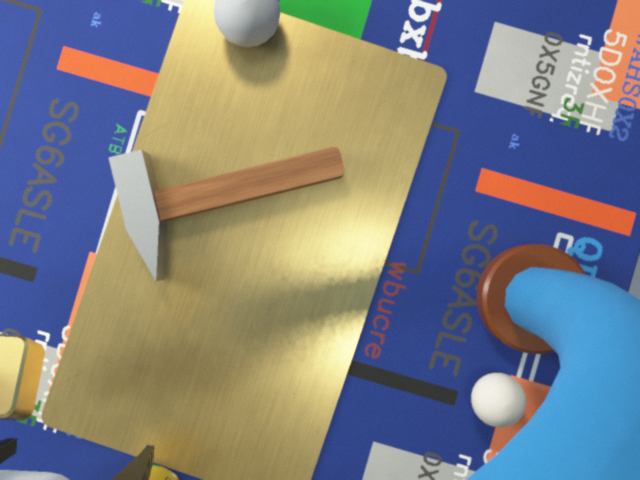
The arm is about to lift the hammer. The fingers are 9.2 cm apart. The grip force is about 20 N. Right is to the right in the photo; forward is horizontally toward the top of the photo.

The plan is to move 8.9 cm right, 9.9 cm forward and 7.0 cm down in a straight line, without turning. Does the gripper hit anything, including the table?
No.
